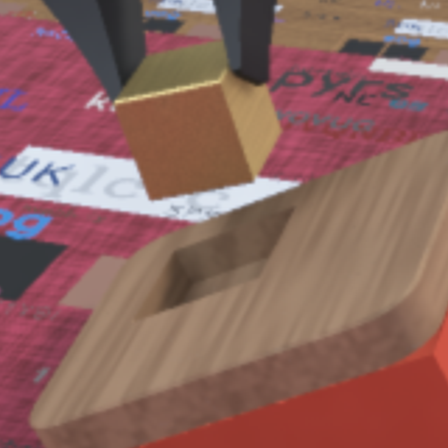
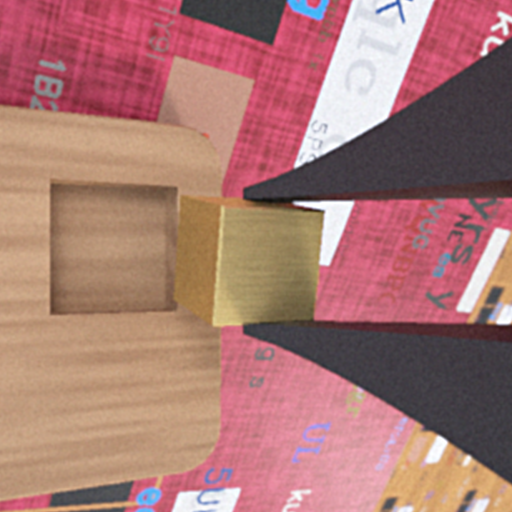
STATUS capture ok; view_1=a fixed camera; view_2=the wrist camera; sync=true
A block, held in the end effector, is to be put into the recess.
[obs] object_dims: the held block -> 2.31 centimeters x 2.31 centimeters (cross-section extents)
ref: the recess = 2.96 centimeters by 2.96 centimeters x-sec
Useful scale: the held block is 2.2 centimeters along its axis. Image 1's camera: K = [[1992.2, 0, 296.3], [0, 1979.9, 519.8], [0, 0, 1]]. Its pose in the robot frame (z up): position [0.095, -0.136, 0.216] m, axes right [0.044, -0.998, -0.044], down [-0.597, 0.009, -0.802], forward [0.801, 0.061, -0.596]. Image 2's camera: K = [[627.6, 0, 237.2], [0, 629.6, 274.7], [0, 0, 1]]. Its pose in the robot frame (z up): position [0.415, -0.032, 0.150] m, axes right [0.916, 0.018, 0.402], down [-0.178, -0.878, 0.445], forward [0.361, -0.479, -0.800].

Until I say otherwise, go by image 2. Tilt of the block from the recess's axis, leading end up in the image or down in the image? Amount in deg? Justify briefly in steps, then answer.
Leading end at (223, 248)
20 mm back along its center line: (265, 264)
If it were straight, that would be at (266, 246)
The difference has a component of 18.2 px down in the image
At about 5.04 px/mm, that's 18.2 / 5.04 = 3.6 mm
Its rear end leans asin(3.6 / 20) = 10° that way, so its leading end points up in the image
=> Up, 10 deg

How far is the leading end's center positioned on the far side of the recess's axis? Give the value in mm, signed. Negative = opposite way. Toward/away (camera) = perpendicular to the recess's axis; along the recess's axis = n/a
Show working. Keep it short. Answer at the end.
Image 2: leading end at (223, 248), recess at (116, 248)
Image 1: leading end at (217, 167), recess at (214, 263)
Let g be the gap along the axis, d the offset away from image 2's camera, and s the offset downward in image 2
s ≈ 1.4 mm
In image 2 it looks 23.9 mm out along the axis: 0.27 g + 0.96 d - 0.02 s = 23.9
In image 1 it looks 16.8 mm out along the axis: 0.95 g + 0.3 d - 0.13 s = 16.8
Solving: g = 11.0 mm, d = 21.8 mm
=> +21.8

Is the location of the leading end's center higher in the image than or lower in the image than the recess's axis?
Lower

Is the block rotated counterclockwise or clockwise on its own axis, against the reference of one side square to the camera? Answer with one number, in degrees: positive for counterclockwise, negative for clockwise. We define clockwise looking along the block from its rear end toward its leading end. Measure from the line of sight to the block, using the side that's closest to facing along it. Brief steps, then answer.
Across its leading end, its midline runs from (220, 296) to (227, 199)
Square to the camera, that would run from (206, 293) to (241, 202)
So it's rolled about 19° counterclockwise
=> +19
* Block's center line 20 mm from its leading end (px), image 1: (185, 78)
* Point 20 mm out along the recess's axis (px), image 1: (165, 179)
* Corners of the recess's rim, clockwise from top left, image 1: (173, 250), (296, 205), (259, 277), (131, 323)
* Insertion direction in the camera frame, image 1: [0.45, 0.77, 0.45]
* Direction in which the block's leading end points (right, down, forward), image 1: [0.29, 0.80, 0.52]
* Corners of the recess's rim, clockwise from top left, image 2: (49, 178), (177, 186), (177, 311), (49, 315)
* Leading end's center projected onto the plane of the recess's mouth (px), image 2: (204, 249)
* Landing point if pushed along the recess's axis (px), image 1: (242, 213)

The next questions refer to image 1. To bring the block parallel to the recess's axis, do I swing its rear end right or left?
Left

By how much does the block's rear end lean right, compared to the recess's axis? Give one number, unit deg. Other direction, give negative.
+9
